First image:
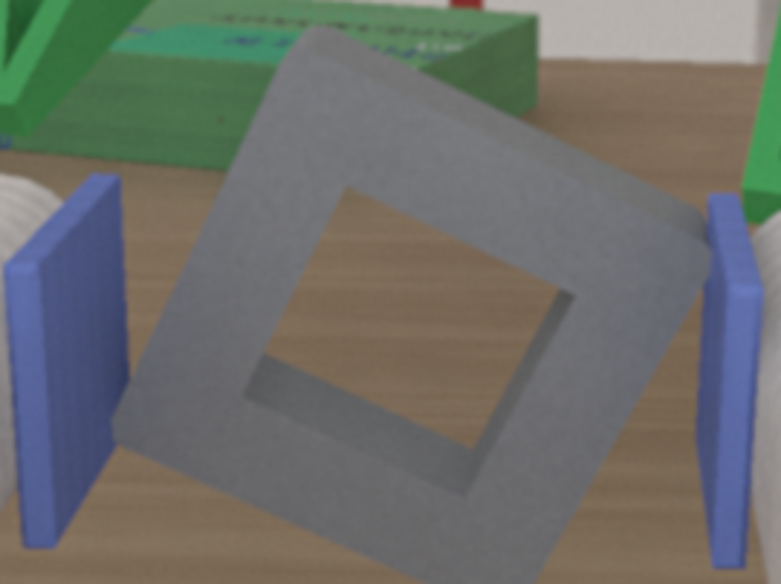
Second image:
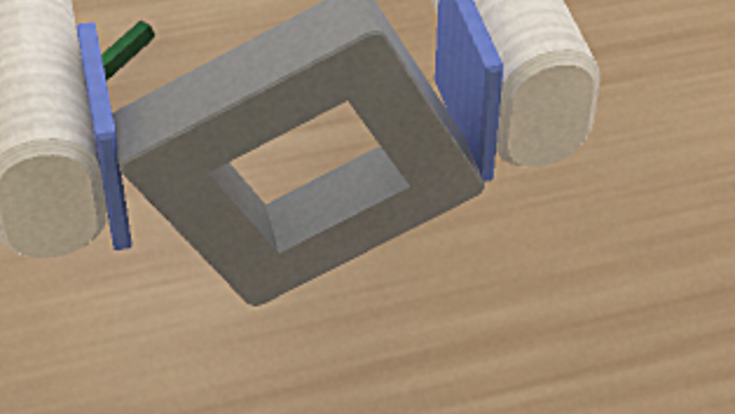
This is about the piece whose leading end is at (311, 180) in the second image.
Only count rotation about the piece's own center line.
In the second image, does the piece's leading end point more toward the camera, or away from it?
toward
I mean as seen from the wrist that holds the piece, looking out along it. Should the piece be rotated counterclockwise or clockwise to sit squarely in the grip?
counterclockwise
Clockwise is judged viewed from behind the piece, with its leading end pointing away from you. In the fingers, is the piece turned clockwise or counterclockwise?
clockwise
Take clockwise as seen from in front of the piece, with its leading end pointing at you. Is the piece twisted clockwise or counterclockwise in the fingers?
counterclockwise
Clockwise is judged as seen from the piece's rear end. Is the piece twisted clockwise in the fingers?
yes
